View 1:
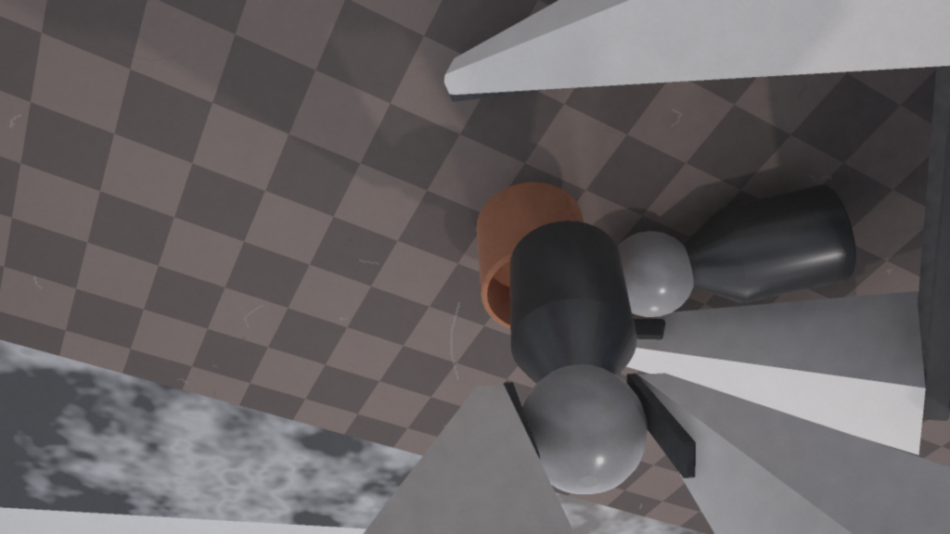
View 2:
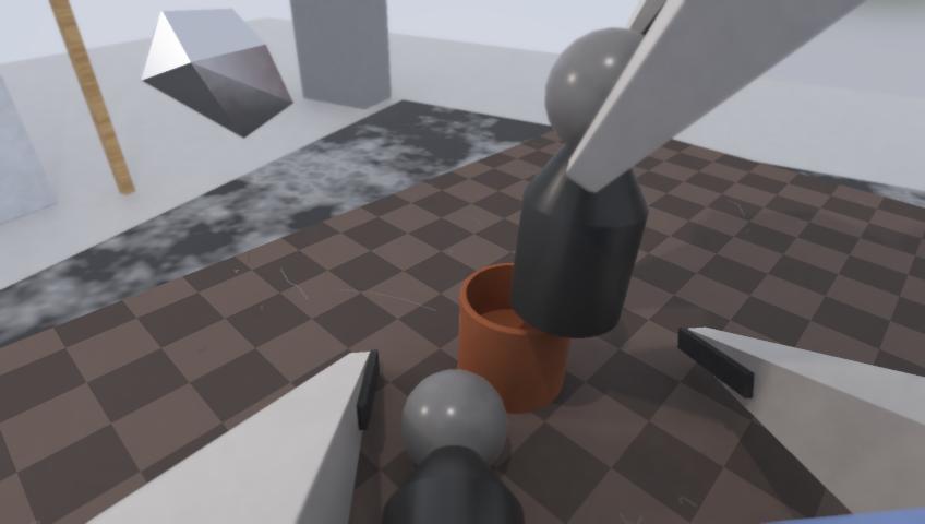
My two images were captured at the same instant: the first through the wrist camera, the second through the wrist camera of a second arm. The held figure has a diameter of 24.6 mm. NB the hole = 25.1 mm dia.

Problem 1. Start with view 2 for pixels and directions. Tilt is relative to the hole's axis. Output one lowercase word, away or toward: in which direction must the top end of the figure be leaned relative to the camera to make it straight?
toward

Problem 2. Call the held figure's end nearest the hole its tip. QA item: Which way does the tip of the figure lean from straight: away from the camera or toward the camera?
The tip leans 3.9° toward the camera.

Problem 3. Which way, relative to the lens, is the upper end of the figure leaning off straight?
Away from the lens

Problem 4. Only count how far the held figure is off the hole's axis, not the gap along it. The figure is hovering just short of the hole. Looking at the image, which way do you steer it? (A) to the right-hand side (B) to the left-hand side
B

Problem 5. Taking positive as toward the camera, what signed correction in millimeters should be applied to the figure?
-5.2 mm

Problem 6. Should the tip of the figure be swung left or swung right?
It should be swung right.

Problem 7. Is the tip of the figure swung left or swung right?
It's swung left.

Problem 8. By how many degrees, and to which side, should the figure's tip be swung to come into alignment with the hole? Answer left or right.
1.7 degrees, right
